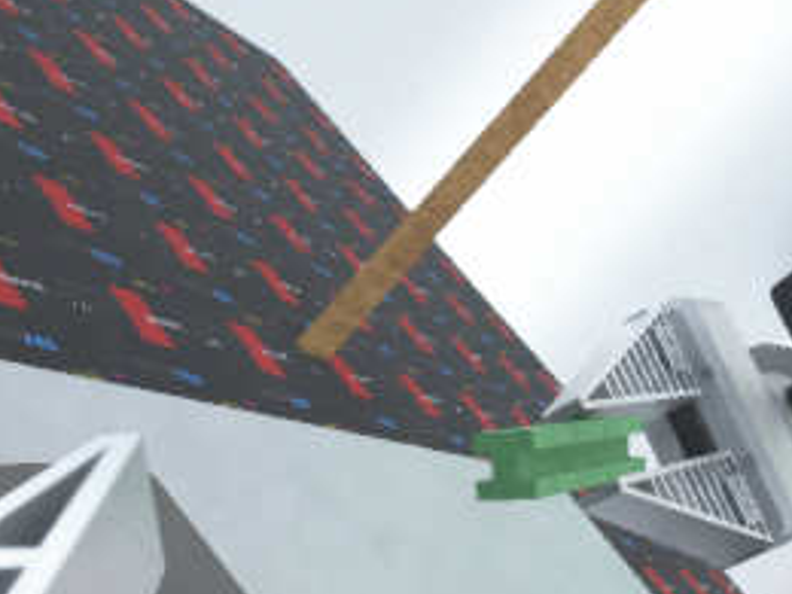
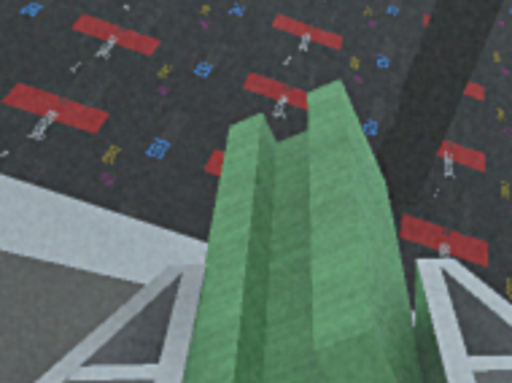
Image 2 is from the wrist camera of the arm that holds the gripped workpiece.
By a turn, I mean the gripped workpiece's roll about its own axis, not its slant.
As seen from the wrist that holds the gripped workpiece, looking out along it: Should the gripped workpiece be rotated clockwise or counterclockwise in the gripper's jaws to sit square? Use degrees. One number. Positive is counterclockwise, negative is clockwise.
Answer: -23
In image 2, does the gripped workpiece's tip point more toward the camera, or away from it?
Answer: Away
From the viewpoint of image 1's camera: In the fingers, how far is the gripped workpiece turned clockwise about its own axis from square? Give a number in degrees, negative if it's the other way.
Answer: 23
